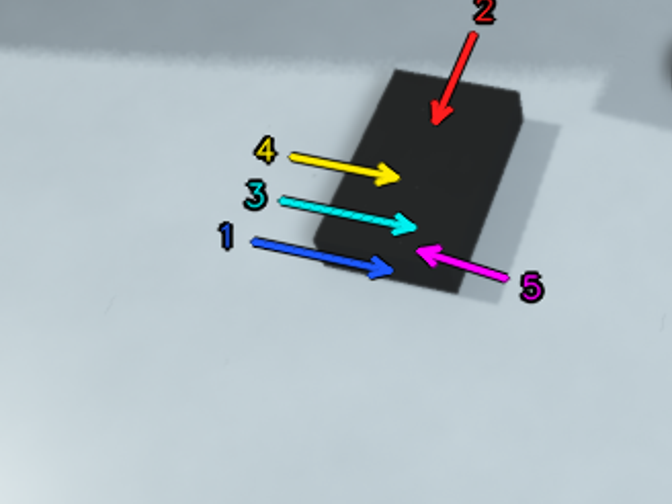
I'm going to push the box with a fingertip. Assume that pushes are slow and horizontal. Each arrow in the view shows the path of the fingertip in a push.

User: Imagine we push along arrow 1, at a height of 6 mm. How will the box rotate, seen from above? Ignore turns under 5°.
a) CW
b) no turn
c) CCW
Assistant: c
